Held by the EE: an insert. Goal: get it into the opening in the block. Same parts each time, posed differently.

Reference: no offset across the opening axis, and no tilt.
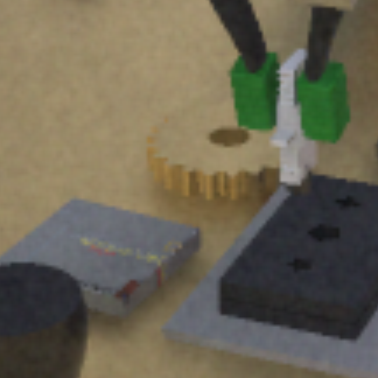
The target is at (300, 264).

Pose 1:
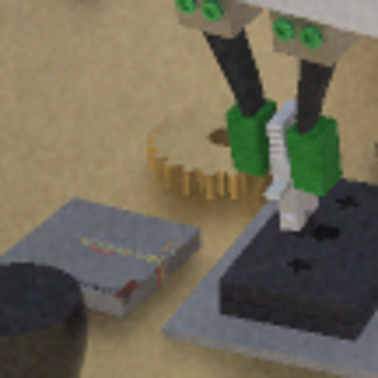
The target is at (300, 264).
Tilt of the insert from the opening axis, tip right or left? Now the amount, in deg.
right, 6 degrees
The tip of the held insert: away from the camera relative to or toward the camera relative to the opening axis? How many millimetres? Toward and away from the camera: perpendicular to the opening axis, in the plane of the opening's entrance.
away, 1 mm
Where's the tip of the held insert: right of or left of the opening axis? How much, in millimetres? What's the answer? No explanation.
right, 1 mm

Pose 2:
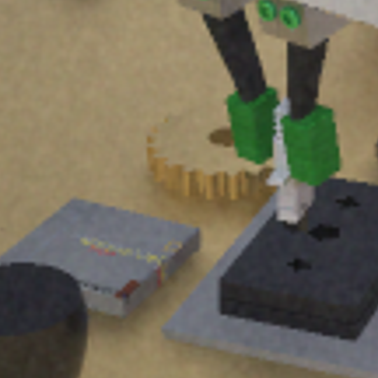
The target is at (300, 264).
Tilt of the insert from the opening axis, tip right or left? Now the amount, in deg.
right, 1 degree
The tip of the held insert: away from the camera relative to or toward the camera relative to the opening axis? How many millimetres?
toward, 1 mm
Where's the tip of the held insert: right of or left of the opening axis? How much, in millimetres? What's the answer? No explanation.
left, 1 mm

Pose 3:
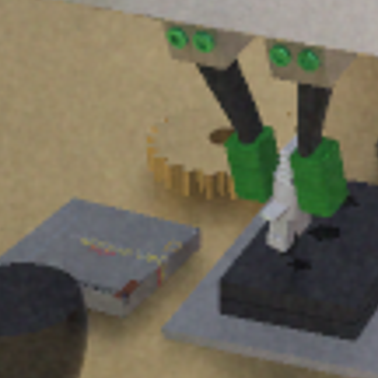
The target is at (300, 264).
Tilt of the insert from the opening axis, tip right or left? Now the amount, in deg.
left, 7 degrees
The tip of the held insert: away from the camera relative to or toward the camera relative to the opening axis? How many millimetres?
away, 2 mm
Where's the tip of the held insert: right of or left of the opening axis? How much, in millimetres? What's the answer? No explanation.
left, 4 mm

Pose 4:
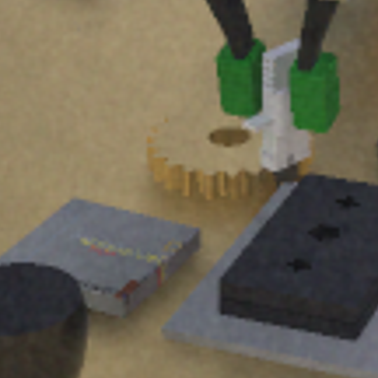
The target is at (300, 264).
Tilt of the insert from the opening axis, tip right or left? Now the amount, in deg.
left, 1 degree
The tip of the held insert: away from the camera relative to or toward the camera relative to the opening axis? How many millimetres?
0 mm
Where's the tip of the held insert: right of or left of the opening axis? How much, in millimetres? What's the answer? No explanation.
left, 4 mm

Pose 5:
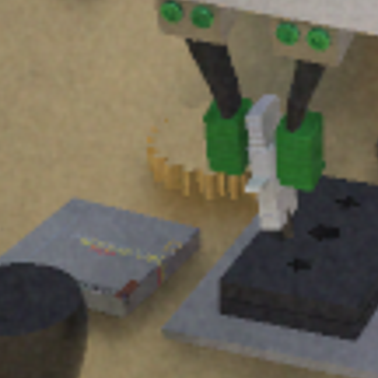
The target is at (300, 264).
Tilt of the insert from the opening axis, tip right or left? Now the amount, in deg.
right, 7 degrees
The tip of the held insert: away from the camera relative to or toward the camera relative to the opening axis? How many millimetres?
toward, 6 mm
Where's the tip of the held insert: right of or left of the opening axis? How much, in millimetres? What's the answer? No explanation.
left, 5 mm

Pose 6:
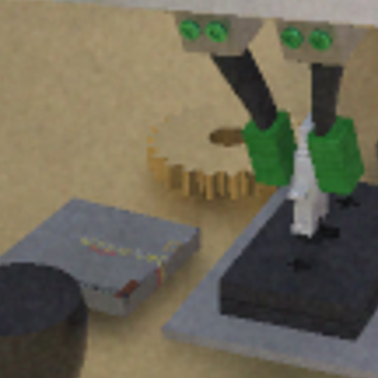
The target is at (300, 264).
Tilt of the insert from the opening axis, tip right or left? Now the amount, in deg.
left, 3 degrees
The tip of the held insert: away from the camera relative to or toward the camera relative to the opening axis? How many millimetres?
away, 10 mm
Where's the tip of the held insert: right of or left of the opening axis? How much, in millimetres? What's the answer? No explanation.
right, 3 mm
